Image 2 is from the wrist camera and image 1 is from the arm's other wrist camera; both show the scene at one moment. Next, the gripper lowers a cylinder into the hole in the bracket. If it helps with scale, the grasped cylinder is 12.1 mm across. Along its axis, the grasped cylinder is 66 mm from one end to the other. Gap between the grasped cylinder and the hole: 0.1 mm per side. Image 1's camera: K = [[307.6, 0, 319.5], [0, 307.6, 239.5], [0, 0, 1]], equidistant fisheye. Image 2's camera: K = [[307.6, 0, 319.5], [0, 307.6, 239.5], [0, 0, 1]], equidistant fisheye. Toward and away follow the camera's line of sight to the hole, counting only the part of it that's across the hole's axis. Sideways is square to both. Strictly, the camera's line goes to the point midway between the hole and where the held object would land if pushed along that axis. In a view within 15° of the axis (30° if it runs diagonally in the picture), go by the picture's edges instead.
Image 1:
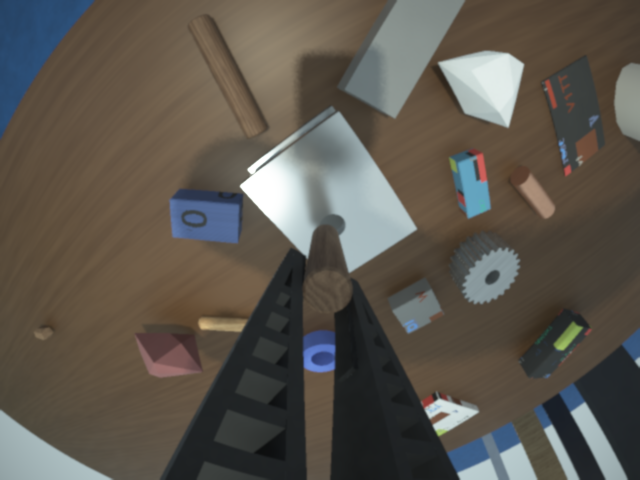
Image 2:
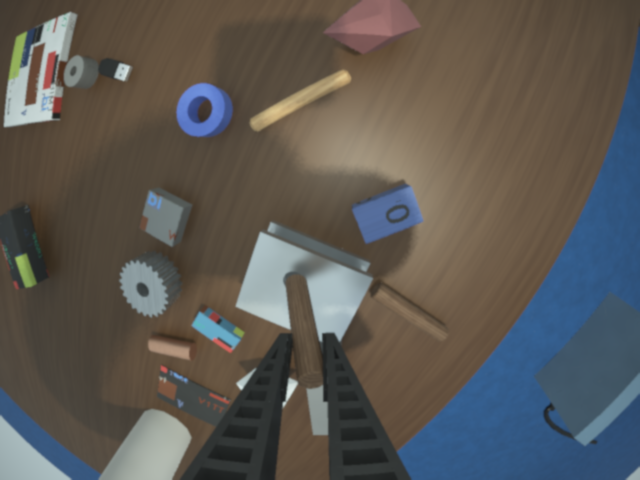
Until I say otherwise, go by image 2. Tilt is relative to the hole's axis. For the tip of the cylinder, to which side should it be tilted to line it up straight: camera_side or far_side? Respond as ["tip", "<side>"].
["tip", "far_side"]
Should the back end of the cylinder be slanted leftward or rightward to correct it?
It should be slanted leftward.
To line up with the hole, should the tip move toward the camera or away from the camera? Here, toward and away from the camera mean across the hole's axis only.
away
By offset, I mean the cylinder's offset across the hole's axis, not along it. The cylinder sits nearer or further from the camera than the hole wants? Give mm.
Nearer, 4 mm.
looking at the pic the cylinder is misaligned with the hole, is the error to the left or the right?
to the right
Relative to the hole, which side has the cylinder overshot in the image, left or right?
Right
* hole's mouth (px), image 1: (332, 225)
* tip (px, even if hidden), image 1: (325, 237)
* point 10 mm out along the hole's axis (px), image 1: (335, 236)
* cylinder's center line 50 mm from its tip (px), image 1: (326, 271)
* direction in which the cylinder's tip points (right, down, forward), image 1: [0.01, -0.20, 0.98]
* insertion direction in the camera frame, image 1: [-0.08, -0.50, 0.86]
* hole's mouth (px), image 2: (293, 281)
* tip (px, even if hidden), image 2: (296, 282)
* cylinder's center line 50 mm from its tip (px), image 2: (307, 350)
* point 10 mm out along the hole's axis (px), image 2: (290, 288)
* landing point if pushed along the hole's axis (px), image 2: (298, 276)
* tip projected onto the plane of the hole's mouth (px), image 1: (323, 228)
